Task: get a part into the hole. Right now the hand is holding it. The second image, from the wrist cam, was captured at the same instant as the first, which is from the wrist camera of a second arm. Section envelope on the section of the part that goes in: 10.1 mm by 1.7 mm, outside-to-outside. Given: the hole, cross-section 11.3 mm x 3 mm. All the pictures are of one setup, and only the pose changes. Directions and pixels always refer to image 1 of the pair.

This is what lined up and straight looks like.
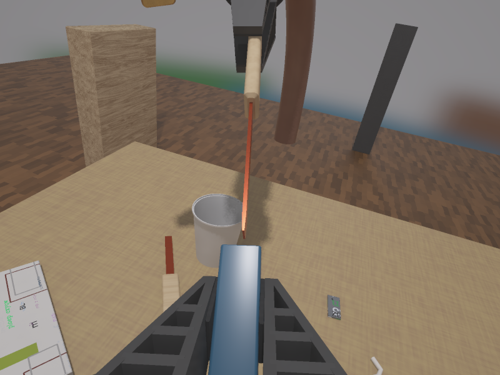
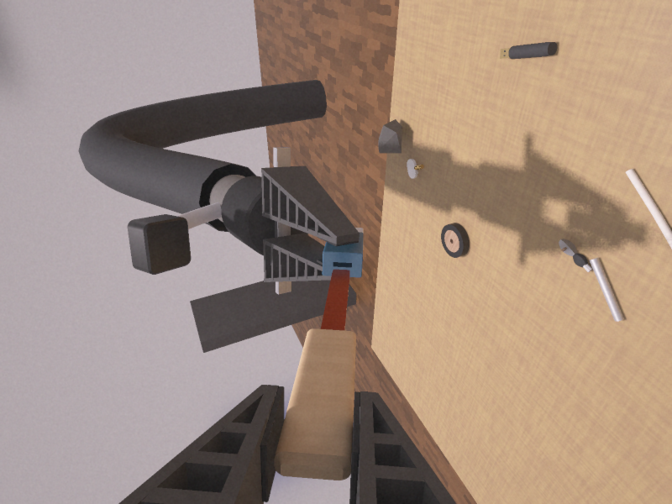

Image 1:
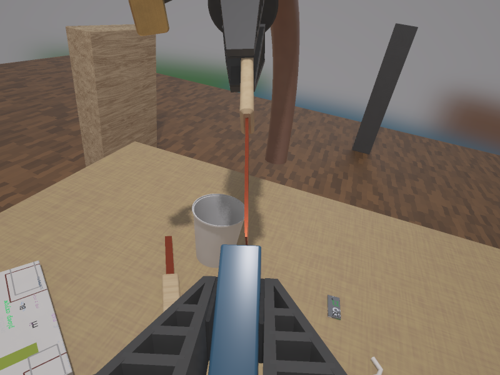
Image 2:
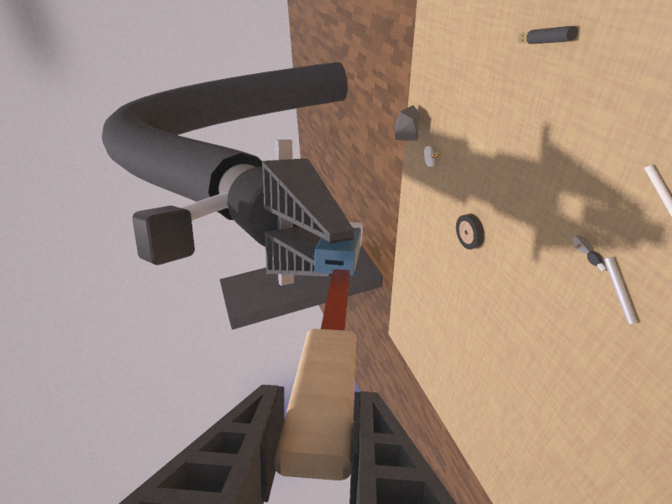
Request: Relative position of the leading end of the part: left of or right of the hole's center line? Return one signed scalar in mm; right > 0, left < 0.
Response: 1
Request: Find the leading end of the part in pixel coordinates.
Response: [246, 241]
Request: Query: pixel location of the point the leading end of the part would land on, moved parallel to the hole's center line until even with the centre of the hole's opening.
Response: [245, 259]

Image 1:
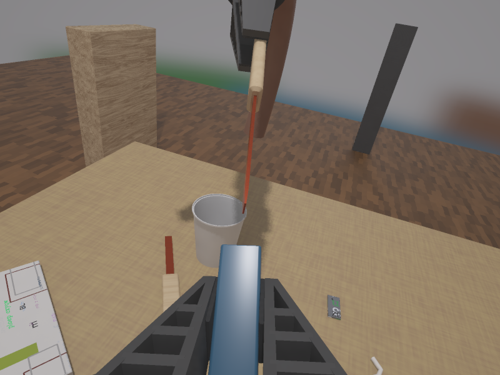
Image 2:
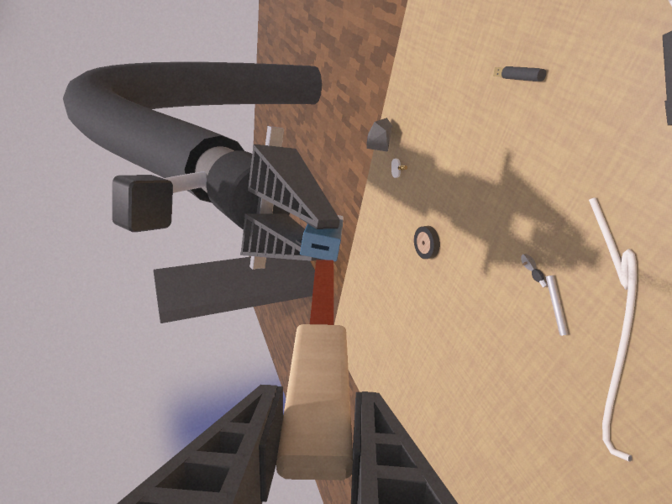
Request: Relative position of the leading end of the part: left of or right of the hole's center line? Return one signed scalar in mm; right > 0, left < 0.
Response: -1
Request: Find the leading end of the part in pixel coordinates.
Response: [244, 208]
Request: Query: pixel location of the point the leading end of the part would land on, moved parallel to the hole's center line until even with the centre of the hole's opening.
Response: [241, 258]
